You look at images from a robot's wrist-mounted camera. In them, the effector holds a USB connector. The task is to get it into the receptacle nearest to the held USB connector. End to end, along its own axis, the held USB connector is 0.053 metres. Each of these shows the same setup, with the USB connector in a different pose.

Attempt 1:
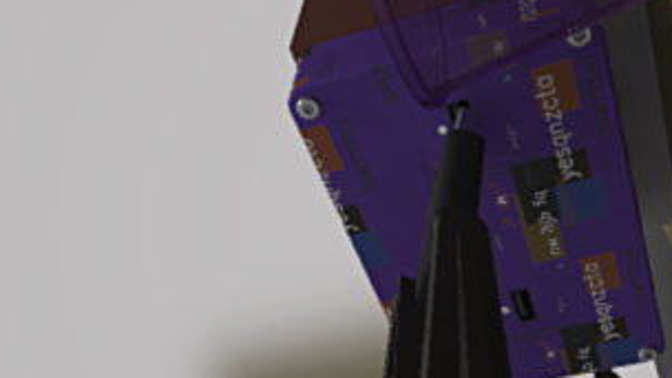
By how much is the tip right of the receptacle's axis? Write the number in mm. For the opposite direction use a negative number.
0.0
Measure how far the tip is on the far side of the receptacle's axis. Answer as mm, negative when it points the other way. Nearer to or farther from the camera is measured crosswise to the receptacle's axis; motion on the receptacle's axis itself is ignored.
0.0
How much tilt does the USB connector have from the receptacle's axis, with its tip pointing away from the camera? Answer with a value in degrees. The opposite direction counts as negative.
-3
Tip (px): (463, 128)

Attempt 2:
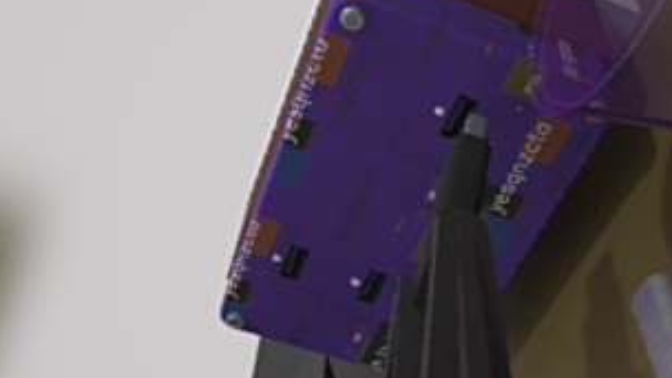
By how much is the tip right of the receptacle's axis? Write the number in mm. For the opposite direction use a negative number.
3.0
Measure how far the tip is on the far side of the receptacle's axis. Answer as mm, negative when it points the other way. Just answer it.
-2.3
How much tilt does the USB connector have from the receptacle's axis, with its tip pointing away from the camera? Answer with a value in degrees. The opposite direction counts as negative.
-1
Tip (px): (471, 135)

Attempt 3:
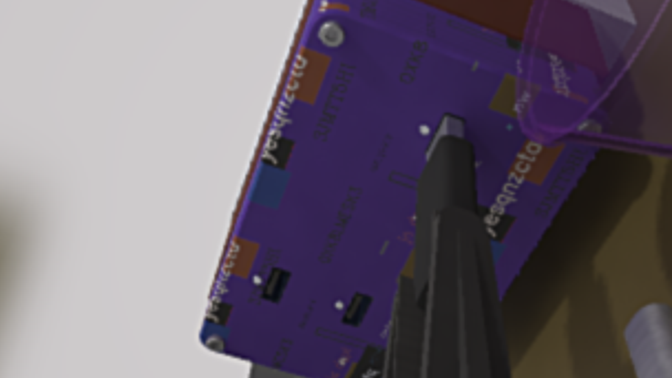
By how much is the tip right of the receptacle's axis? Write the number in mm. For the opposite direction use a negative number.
0.0
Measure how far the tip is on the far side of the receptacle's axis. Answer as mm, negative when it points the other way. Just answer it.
0.0
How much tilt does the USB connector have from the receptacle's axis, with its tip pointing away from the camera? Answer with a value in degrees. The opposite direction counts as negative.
0
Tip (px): (444, 137)

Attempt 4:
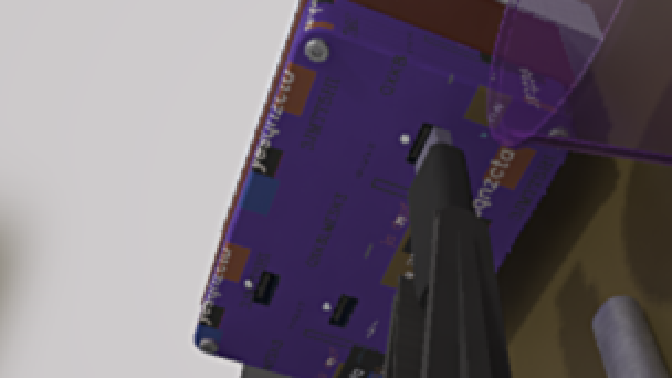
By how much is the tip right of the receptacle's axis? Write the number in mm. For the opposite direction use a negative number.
2.2
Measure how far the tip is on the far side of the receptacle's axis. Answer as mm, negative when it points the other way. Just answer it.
-5.9
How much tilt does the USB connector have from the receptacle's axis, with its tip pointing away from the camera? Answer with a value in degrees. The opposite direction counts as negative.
3
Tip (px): (432, 149)

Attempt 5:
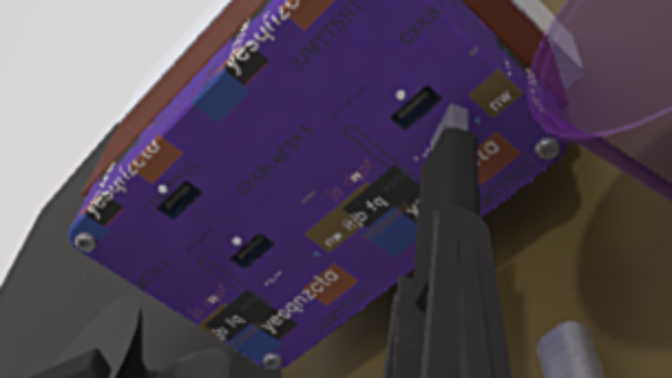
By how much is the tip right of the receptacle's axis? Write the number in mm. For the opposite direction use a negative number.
7.9
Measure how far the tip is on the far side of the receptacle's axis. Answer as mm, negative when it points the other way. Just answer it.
2.4
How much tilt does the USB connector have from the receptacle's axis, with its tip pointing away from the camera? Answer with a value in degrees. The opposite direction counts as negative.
-6
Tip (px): (449, 125)

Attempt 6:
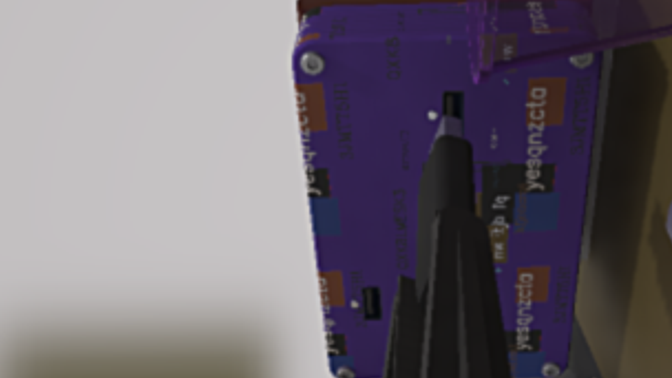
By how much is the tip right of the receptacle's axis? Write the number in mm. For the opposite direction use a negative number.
-2.4
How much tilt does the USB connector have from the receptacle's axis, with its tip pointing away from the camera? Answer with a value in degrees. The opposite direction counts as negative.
-2
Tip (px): (444, 137)

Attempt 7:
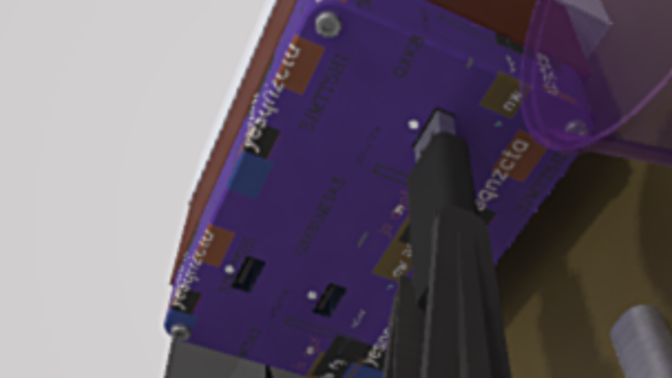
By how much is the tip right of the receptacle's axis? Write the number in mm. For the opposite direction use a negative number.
0.1
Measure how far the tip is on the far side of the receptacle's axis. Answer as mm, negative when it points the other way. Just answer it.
0.0
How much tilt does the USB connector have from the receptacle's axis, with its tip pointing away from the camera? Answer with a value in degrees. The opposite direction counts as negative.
0
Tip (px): (433, 132)

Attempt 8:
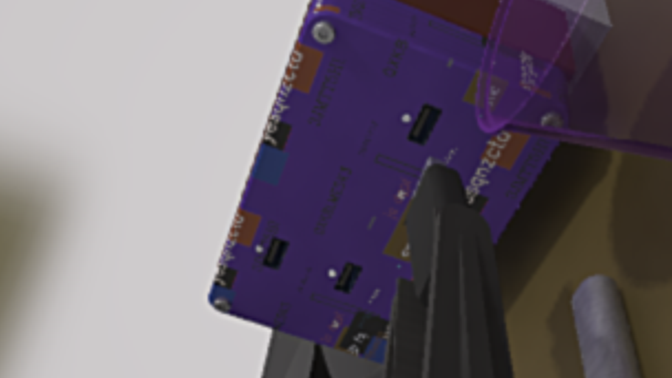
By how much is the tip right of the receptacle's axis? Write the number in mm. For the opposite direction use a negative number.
2.5
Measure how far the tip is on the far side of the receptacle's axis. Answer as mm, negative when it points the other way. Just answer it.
-0.7
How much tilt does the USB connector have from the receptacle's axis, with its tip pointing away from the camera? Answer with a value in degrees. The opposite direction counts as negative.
16
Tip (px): (428, 180)
